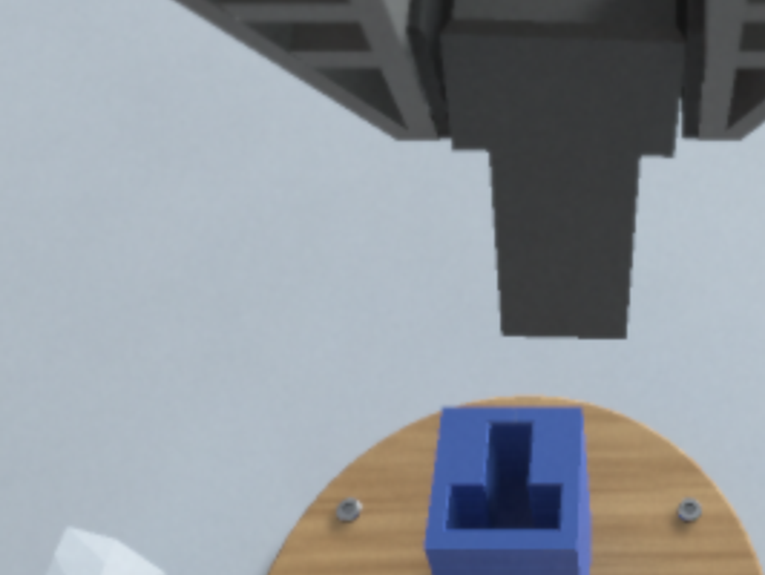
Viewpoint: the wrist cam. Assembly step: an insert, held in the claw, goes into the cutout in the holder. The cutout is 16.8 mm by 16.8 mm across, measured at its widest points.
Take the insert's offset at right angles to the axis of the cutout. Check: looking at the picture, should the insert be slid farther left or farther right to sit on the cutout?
Farther left
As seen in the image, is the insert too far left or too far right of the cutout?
Too far right
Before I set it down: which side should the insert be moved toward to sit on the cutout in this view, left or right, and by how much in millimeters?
Left, 11.5 millimeters
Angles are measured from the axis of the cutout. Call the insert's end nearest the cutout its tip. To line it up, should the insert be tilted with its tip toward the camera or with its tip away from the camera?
Tilt it 2° with its tip toward the camera.
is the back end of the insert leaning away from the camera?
no
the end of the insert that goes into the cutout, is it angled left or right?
left
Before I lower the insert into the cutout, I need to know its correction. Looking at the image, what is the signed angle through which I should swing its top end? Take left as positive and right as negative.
3°
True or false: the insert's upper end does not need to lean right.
true
